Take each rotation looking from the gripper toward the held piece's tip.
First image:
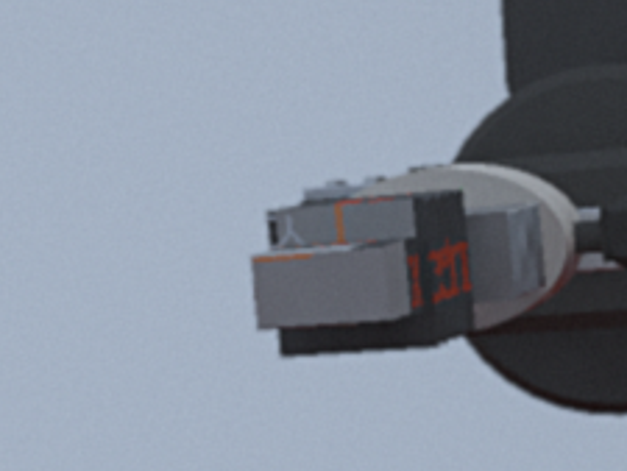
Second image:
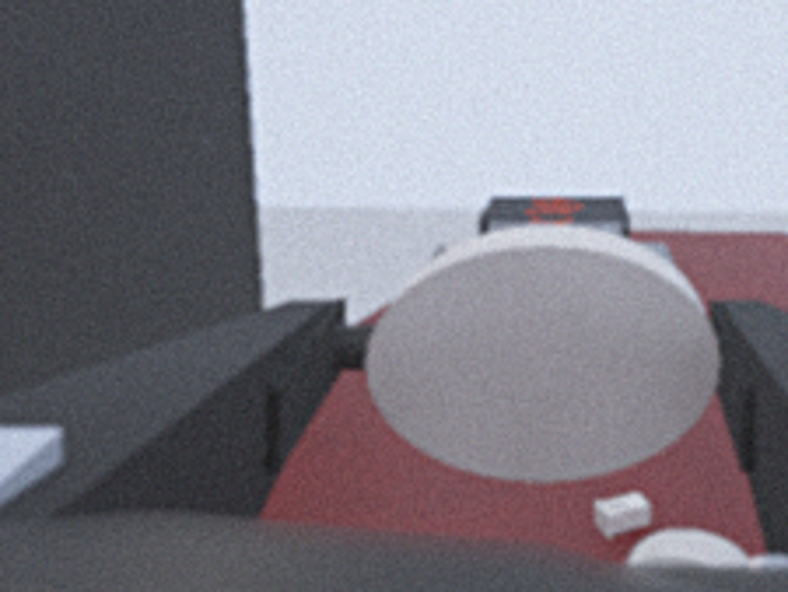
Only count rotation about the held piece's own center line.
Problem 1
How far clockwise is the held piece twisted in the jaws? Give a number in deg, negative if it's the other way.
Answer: 0
